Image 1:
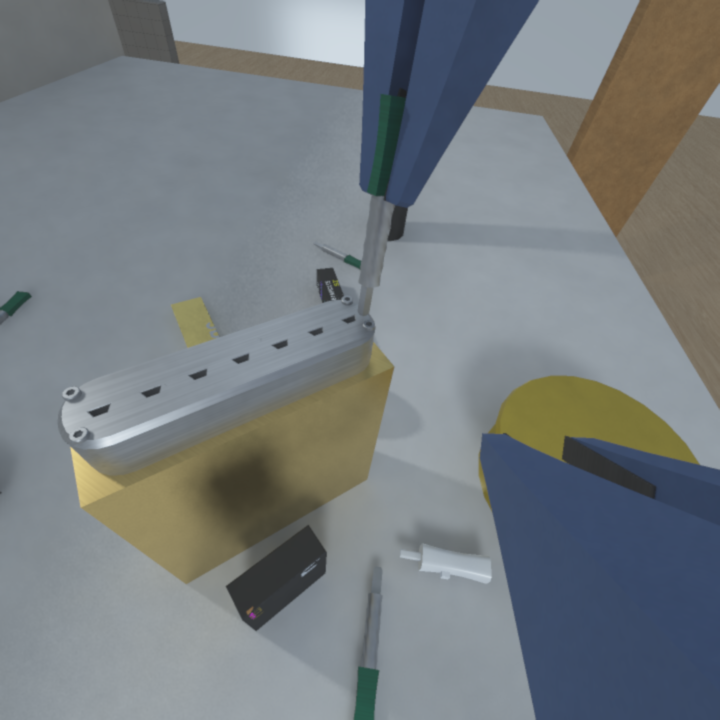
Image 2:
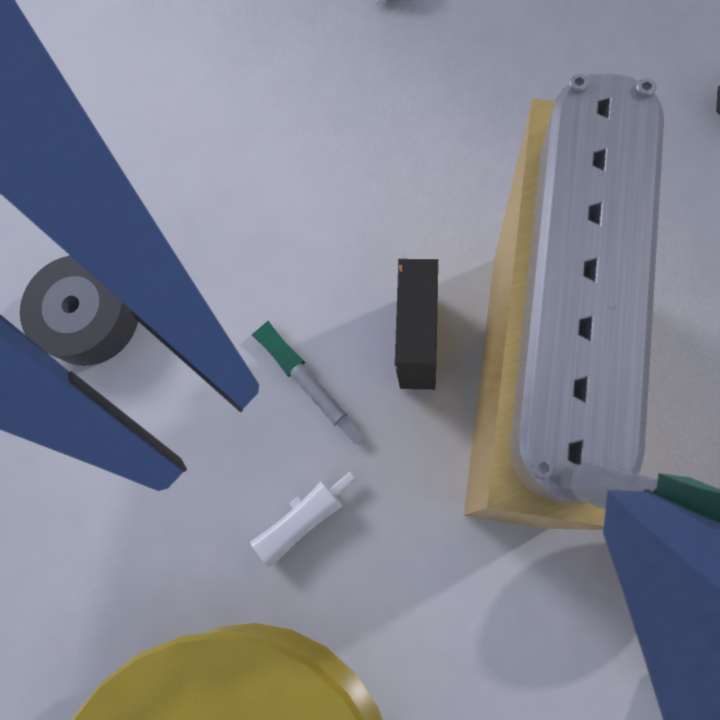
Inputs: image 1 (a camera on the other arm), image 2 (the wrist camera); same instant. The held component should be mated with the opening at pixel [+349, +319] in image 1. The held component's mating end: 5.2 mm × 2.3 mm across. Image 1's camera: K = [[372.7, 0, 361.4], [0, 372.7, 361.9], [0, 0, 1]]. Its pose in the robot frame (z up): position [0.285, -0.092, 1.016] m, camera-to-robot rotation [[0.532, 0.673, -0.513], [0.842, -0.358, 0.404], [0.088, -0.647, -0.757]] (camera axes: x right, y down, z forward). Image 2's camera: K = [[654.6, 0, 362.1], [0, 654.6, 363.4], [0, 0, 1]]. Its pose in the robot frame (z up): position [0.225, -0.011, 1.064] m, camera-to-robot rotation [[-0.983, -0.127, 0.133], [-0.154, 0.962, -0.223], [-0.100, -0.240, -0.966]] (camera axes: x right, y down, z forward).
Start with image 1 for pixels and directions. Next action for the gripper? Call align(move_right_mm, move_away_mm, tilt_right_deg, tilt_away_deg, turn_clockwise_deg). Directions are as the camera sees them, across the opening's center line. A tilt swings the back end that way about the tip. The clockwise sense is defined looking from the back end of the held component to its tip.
align(-5.2, -1.6, -2, -13, 1)
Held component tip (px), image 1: (363, 315)
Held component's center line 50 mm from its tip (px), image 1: (386, 175)
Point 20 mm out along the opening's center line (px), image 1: (353, 277)
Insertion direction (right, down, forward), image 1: [-0.09, 0.65, 0.76]
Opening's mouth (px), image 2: (575, 452)
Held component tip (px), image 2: (566, 474)
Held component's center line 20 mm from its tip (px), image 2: (603, 486)
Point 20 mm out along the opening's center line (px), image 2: (597, 441)
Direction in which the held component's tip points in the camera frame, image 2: [-0.03, 0.05, 1.00]
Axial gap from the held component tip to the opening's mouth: 1.7 mm
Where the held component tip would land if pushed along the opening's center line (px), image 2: (565, 475)
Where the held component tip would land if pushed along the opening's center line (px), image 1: (363, 318)
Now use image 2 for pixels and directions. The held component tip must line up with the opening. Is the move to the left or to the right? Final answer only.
Right
